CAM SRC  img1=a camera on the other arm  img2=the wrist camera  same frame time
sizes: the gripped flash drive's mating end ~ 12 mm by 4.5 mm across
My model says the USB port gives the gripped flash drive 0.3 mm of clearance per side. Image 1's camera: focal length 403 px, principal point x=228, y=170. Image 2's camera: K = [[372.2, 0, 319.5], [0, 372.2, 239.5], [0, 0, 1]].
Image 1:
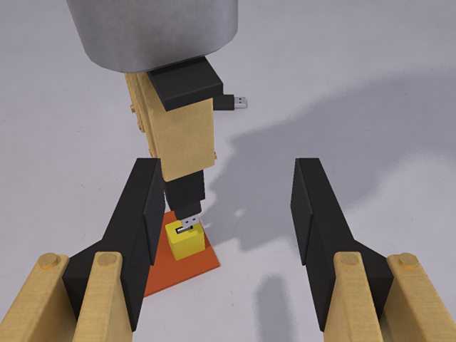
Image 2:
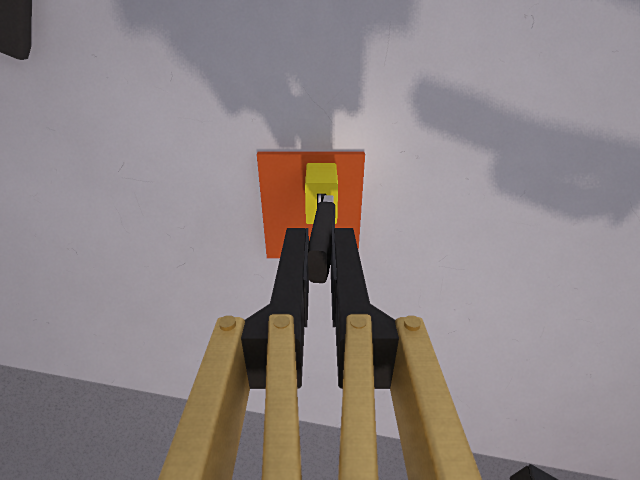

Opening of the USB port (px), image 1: x=184, y=228
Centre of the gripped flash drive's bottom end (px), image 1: x=190, y=223
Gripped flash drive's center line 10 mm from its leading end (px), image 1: x=188, y=214
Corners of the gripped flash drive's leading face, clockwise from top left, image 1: x=181, y=224, x=197, y=218, x=199, y=222, x=183, y=228
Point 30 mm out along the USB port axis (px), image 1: x=180, y=205
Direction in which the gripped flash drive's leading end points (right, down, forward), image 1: [0.05, 0.69, 0.72]
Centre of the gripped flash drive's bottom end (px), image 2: x=328, y=205
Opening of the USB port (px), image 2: x=321, y=204
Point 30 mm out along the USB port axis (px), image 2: x=321, y=234
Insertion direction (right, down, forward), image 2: [0.00, -0.55, 0.84]
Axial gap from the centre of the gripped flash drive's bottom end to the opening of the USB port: 9.9 mm
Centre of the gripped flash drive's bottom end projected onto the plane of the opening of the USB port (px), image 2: x=328, y=196
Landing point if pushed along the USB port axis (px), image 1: x=191, y=230

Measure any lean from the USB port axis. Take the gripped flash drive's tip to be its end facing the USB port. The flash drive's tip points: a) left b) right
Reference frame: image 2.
b

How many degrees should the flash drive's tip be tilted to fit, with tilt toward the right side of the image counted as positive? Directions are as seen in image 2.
-6°

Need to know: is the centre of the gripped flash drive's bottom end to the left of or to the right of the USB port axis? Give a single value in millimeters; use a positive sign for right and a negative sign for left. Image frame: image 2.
3.7

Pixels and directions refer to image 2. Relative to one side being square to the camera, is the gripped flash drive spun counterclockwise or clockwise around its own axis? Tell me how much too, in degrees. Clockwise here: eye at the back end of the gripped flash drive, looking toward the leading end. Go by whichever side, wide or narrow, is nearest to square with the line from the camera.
Counterclockwise, 8 degrees

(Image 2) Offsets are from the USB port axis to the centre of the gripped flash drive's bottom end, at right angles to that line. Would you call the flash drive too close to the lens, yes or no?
Yes

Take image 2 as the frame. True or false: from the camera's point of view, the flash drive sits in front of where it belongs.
True
